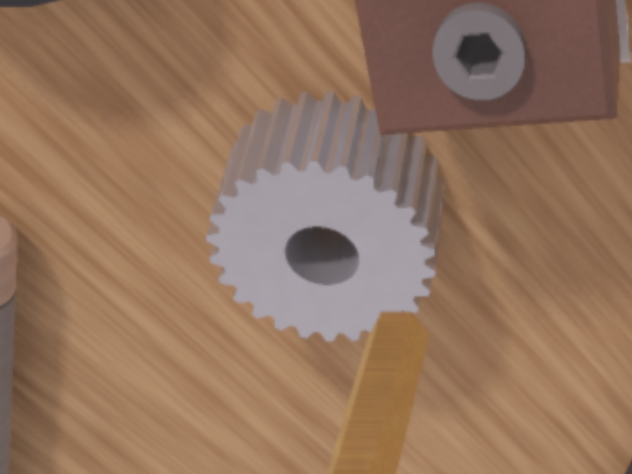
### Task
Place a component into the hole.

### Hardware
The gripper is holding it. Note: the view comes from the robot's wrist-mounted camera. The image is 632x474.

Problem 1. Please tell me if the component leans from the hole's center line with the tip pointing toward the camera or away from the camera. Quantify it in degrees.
0.0 degrees
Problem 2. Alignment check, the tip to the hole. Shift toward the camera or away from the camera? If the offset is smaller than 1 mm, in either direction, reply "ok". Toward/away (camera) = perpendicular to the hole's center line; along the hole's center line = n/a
ok
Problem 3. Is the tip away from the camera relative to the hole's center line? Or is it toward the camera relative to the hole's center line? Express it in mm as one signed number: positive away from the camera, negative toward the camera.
0
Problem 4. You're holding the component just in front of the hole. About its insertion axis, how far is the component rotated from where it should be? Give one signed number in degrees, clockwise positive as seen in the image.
+4.2°
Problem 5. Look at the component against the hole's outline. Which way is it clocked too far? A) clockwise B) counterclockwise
A
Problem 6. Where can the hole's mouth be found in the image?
(478, 56)
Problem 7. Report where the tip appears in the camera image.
(399, 332)
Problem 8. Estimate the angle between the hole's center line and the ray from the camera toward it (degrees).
20.9 degrees
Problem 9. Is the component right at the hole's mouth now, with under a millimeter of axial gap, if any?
No
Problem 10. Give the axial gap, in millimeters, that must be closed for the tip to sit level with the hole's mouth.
84 mm
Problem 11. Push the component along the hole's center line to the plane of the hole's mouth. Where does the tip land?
(475, 52)
